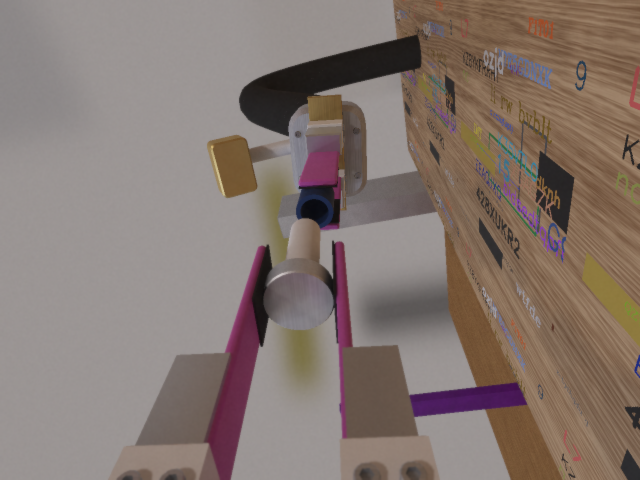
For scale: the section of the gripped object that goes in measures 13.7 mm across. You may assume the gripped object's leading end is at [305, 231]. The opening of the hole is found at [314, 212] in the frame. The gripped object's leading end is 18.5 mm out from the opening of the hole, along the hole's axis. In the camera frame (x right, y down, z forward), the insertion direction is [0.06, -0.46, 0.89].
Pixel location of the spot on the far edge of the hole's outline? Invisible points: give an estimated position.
[312, 224]
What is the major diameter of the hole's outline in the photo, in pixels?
28 px
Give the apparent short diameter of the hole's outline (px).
26 px
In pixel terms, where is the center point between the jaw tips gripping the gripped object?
[302, 264]
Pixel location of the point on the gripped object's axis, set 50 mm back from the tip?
[299, 294]
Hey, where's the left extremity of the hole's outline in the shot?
[300, 209]
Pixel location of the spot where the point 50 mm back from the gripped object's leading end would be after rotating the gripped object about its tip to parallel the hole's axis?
[292, 294]
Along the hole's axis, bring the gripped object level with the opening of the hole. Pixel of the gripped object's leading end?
[309, 214]
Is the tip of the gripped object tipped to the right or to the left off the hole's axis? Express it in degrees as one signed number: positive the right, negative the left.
-3
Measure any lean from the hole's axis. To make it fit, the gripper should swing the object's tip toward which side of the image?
Right
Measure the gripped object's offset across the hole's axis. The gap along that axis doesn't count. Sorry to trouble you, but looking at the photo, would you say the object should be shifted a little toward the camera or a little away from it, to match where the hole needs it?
toward
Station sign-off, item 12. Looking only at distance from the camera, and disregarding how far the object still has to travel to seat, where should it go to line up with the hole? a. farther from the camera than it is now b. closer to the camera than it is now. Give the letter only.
b
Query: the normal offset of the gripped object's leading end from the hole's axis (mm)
3.1 mm
